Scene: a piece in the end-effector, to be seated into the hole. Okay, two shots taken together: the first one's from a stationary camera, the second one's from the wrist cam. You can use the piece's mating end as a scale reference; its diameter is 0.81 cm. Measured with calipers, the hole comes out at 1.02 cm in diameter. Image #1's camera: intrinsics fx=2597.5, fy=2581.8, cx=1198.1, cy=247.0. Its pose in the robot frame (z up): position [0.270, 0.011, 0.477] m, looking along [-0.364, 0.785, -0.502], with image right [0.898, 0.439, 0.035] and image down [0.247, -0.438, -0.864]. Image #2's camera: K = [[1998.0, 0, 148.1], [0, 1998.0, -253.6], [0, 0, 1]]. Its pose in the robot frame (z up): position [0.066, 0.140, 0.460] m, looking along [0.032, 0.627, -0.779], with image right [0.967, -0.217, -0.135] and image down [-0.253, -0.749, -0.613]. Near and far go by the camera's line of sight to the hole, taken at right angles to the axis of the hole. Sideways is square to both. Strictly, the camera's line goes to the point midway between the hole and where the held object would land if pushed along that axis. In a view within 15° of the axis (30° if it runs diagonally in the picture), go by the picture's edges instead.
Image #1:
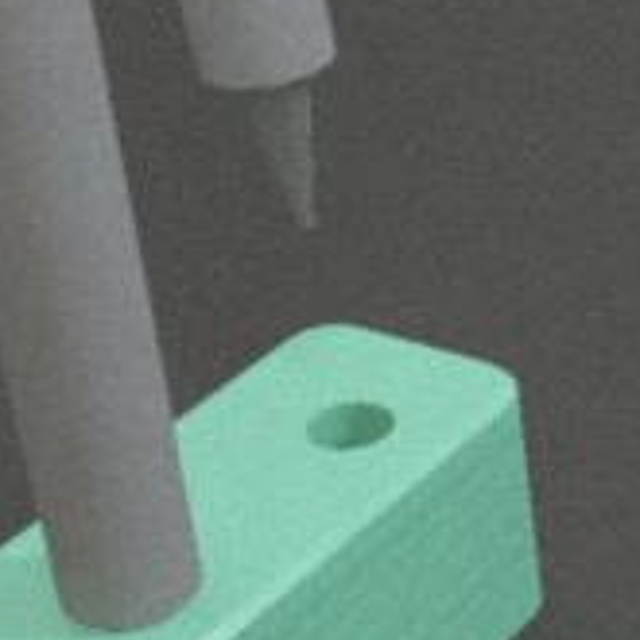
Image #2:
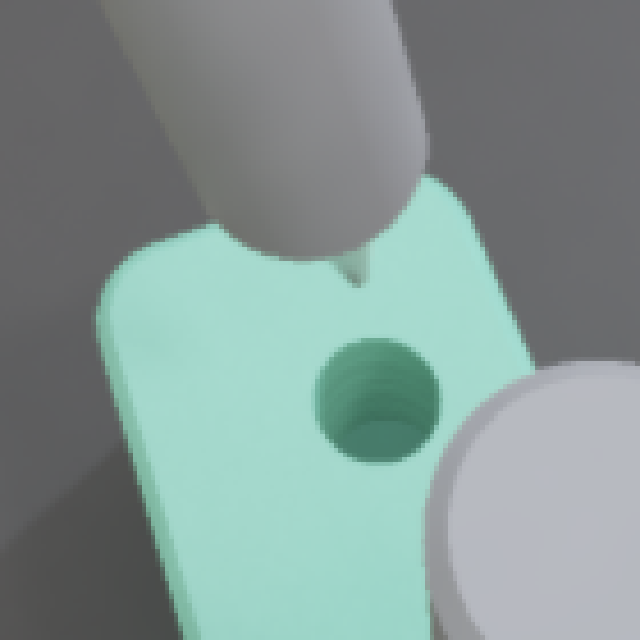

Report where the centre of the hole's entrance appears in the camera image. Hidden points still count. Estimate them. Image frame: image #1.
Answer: (350, 425)
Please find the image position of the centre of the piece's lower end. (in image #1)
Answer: (305, 225)
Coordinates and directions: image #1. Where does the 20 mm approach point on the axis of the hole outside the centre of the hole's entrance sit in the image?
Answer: (327, 279)
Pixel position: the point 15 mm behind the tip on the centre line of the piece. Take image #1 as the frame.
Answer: (276, 102)
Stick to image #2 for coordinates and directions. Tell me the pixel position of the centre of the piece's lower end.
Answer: (358, 276)
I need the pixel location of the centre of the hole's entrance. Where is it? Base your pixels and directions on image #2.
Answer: (377, 400)
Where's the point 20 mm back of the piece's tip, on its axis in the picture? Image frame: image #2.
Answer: (307, 147)
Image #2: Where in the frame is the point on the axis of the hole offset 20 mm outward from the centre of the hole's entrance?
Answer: (364, 299)
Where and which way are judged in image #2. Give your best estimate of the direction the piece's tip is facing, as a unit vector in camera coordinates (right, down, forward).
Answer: [0.23, 0.59, 0.77]
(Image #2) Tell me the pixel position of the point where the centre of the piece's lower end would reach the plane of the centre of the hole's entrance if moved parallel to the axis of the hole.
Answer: (377, 419)
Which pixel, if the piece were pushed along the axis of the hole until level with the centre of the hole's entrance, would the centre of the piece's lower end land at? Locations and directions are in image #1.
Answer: (338, 430)
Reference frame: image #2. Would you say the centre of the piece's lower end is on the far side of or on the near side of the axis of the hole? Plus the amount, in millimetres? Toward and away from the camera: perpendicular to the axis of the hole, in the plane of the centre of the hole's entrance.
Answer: 1.5 mm to the near side
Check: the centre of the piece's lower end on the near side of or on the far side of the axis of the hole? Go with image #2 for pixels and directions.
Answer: near side
